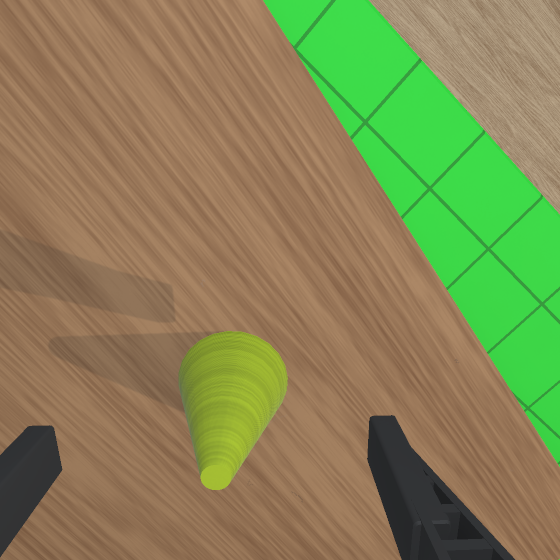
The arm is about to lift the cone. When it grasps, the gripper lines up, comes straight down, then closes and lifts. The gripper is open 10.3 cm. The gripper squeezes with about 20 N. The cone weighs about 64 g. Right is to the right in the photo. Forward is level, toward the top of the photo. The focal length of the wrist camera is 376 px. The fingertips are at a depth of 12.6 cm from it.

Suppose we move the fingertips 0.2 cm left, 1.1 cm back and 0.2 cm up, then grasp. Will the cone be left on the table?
Yes.
